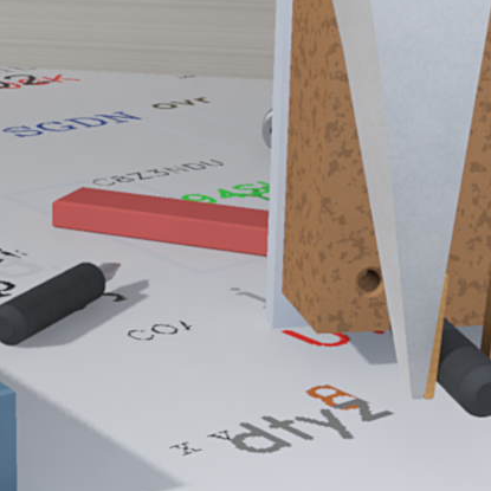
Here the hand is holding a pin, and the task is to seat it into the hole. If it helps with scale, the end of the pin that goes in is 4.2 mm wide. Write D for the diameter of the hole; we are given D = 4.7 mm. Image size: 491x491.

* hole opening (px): (370, 282)
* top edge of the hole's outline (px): (370, 270)
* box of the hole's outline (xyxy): [358, 270, 381, 293]
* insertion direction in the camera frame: [-0.17, -0.28, 0.94]
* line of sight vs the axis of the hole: 25.8°
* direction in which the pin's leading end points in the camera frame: [-0.17, -0.28, 0.94]

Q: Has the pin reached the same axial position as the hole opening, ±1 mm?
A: no
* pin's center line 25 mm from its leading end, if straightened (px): (434, 342)
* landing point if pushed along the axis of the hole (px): (370, 281)

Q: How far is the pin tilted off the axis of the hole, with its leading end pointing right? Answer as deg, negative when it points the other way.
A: 0.0
